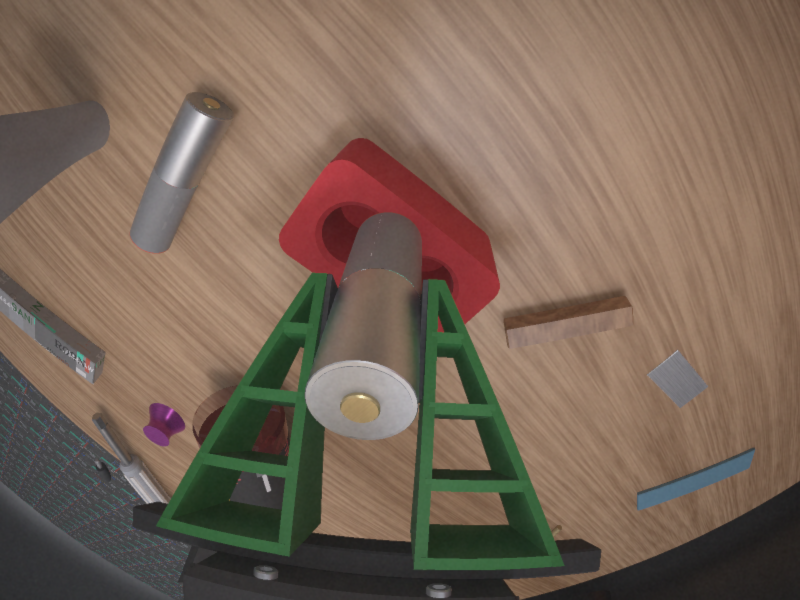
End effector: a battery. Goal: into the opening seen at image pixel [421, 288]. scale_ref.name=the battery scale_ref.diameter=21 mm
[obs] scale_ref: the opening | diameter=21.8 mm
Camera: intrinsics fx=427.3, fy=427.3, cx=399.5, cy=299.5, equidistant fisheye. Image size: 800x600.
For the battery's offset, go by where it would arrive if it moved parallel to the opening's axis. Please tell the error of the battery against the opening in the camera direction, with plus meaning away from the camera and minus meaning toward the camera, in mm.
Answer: -16 mm
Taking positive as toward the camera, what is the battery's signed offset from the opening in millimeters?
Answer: +16 mm
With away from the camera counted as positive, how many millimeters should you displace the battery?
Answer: 16 mm
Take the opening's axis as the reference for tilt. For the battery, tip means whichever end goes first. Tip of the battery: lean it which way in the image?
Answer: Right
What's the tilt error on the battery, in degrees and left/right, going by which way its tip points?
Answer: 2° left
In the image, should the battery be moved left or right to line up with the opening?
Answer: Right
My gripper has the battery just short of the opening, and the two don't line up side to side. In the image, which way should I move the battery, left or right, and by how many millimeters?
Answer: Right, 13 mm
